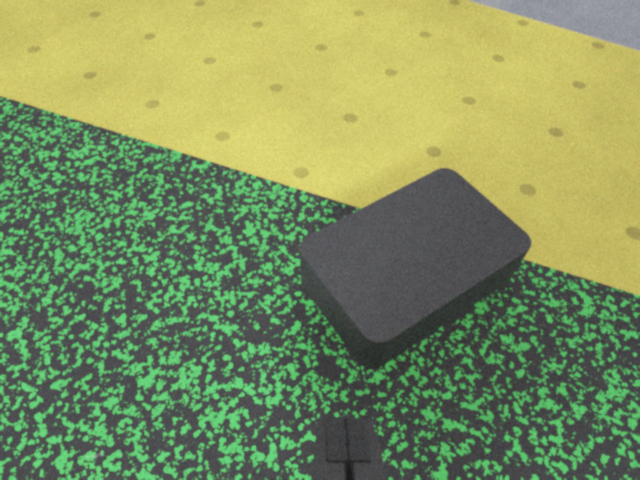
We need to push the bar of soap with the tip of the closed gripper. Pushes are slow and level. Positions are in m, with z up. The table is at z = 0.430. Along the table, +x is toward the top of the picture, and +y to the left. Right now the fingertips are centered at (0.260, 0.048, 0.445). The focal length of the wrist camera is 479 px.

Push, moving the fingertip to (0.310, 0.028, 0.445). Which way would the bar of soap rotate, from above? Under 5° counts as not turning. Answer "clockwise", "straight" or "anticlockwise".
straight

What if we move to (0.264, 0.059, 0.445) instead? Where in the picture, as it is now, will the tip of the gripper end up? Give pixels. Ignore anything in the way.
(312, 424)

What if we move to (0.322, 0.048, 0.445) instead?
(339, 275)

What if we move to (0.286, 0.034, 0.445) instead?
(382, 359)
